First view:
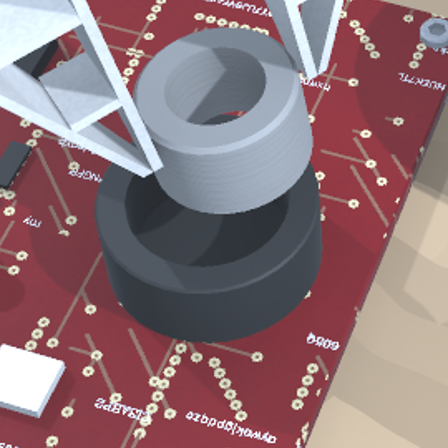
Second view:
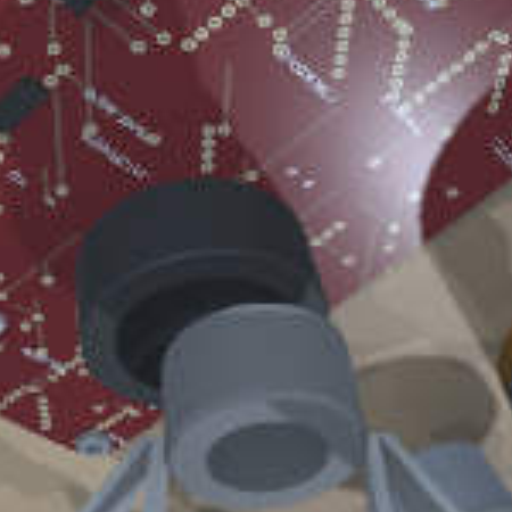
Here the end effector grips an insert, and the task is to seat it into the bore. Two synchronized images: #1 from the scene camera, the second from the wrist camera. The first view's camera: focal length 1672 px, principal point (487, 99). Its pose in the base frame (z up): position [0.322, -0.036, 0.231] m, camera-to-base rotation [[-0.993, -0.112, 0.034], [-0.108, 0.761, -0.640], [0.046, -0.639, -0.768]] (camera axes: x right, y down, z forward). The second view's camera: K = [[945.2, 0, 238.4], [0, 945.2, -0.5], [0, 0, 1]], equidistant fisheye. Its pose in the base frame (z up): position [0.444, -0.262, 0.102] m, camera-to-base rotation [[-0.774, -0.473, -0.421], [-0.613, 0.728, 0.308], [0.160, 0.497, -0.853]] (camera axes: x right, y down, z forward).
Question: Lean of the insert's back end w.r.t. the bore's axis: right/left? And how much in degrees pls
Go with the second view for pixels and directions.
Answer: Left, 4 degrees

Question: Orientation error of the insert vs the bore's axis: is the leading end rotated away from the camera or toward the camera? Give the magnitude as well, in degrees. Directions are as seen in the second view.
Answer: Away, 4 degrees

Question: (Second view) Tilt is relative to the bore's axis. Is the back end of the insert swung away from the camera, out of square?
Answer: No

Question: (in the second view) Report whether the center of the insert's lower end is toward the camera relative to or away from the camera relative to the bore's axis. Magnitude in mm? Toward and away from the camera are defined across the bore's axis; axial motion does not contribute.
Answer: Toward, 1 mm

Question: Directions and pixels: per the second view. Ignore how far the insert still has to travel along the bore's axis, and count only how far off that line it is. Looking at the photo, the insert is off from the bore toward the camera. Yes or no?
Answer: Yes

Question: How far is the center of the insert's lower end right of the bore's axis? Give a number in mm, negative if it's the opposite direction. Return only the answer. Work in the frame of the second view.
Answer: +6

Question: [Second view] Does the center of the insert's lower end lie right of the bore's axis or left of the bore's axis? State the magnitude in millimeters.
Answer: Right, 6 mm

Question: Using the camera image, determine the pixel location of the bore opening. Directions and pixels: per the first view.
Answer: (207, 198)

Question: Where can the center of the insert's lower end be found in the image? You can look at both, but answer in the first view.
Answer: (232, 148)

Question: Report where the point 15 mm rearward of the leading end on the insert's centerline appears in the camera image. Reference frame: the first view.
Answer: (215, 85)

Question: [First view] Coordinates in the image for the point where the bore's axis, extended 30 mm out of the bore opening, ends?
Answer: (190, 73)

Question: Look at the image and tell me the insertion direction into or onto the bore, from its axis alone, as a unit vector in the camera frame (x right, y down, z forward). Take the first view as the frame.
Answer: [-0.05, 0.64, 0.77]

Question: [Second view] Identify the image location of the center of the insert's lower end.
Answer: (256, 368)

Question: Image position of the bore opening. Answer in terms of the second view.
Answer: (206, 339)

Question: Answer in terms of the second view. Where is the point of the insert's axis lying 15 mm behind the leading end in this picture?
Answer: (267, 458)

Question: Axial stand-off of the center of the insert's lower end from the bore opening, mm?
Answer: 7 mm

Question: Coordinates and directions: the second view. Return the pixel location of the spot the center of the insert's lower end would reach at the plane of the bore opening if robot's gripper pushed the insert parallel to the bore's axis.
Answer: (247, 327)

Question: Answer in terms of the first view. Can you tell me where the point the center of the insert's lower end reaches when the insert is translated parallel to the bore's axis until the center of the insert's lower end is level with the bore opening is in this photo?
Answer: (236, 177)

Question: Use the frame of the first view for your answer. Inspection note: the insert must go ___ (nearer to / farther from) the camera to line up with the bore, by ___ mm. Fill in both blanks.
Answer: Nearer to, 3 mm
